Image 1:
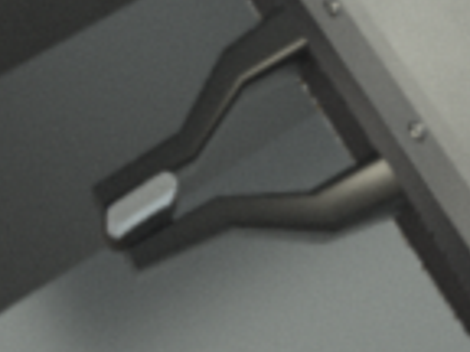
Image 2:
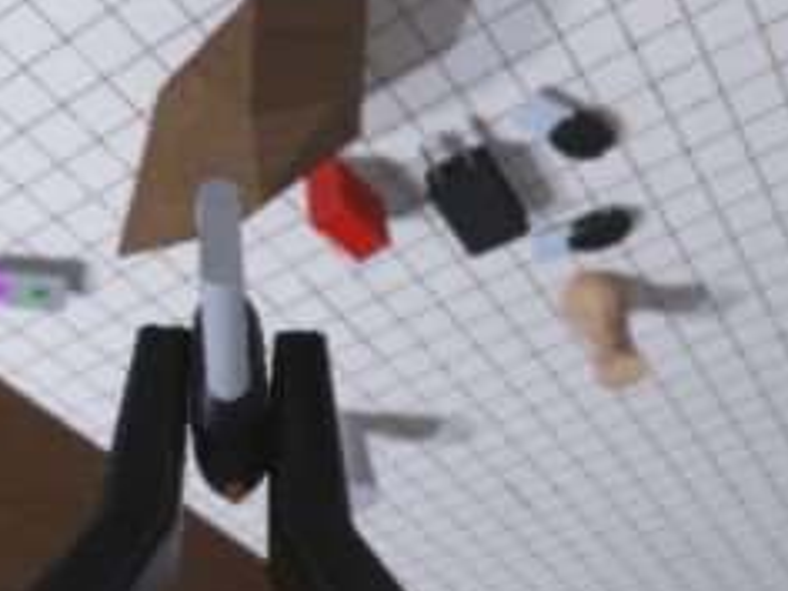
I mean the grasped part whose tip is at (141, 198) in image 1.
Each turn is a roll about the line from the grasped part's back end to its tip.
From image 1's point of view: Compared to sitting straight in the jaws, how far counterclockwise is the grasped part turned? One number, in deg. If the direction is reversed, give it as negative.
4

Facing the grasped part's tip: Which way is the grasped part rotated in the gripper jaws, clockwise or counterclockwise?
counterclockwise
